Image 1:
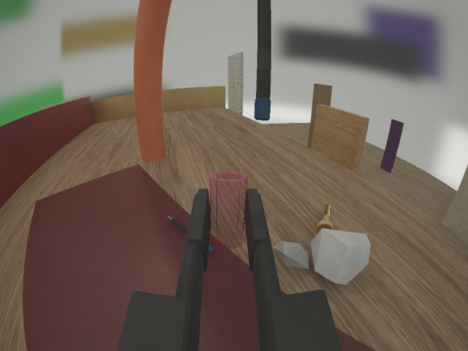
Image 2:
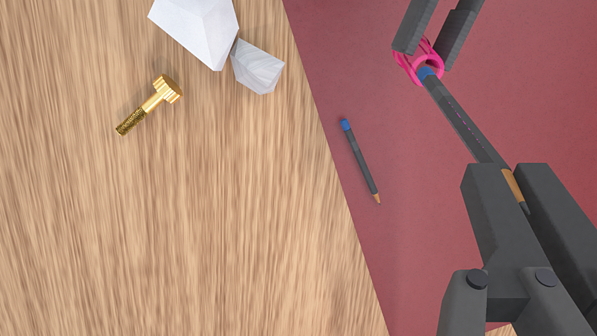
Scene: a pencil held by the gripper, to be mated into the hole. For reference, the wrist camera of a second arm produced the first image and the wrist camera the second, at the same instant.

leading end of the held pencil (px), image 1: [261, 120]
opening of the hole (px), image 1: [228, 175]
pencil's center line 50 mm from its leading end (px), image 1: [264, 20]
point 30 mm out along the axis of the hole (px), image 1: [230, 113]
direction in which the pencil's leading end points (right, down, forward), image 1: [-0.03, 0.95, 0.30]
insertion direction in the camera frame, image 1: [-0.03, 0.95, 0.30]
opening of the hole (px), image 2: [427, 70]
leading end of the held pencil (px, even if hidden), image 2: [423, 72]
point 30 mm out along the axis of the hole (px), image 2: [444, 93]
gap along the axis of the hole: 27.7 mm
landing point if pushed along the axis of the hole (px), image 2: [409, 53]
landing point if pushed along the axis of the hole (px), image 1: [258, 178]

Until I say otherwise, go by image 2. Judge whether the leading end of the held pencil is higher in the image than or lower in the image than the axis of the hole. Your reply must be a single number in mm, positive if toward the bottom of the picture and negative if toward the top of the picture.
-9.8

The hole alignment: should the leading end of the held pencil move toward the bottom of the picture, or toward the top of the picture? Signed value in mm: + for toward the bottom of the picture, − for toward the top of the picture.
9.8

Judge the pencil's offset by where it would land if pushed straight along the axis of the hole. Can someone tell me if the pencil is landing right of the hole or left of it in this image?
It's landing left of it.

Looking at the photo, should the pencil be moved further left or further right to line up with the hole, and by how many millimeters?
Further right, 11.1 mm

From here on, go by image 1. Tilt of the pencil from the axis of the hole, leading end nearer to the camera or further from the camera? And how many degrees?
0°
